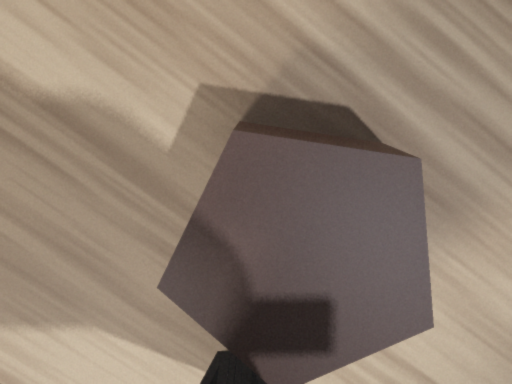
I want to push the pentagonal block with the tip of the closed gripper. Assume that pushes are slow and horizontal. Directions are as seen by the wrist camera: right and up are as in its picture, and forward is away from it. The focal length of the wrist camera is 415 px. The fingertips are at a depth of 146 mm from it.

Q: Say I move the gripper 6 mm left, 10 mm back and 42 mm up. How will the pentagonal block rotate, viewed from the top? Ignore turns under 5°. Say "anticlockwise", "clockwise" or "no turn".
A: clockwise

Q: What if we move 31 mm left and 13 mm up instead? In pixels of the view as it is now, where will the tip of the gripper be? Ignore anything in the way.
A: (150, 332)
